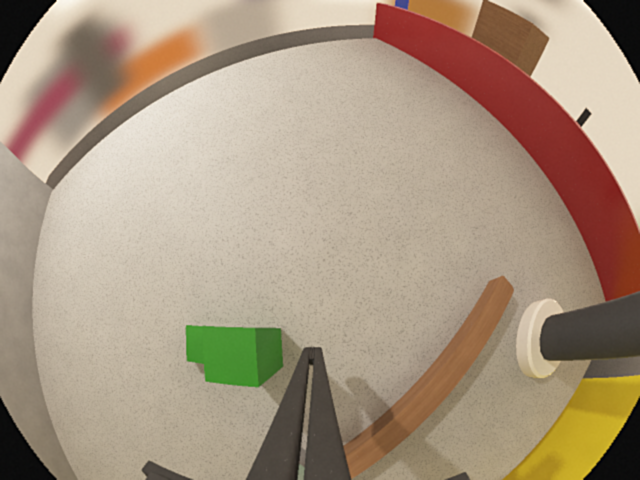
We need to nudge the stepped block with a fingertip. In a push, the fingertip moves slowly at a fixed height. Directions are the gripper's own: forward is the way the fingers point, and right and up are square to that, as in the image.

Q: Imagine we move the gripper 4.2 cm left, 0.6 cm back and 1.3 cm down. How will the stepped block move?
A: It slides, and turns clockwise by about 30° (seen from above).

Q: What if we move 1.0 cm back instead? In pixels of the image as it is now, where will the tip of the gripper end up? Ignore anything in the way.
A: (312, 356)

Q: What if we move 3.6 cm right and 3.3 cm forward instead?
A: (359, 327)

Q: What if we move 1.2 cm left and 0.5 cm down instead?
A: (296, 356)

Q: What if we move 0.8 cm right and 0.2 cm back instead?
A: (324, 351)

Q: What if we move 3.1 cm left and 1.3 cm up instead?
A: (265, 331)
